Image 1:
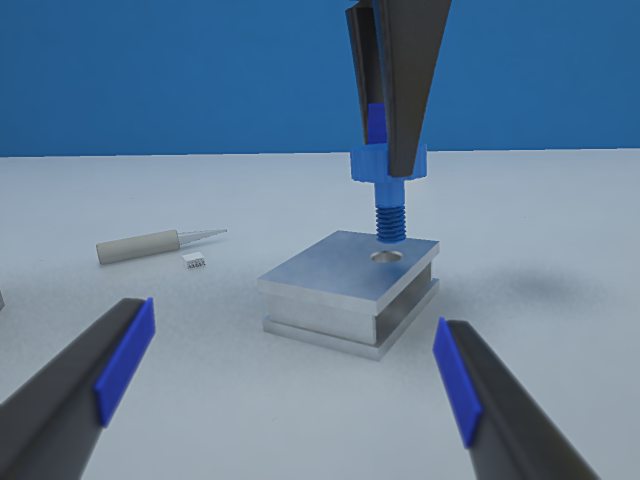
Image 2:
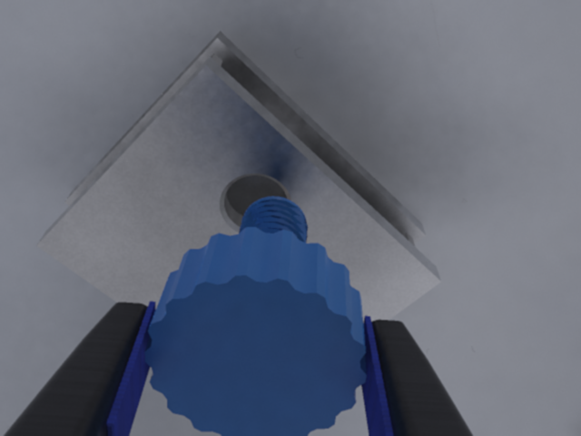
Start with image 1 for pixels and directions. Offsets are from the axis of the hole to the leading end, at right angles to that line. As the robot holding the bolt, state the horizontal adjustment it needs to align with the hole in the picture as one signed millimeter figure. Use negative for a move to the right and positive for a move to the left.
+2.9 mm
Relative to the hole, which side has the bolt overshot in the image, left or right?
Right
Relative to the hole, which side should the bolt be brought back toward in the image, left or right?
Left
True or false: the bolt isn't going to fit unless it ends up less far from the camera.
False
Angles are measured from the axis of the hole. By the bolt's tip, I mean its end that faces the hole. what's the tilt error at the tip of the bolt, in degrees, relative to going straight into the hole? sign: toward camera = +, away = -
+2°
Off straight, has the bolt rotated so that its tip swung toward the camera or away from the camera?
Toward the camera
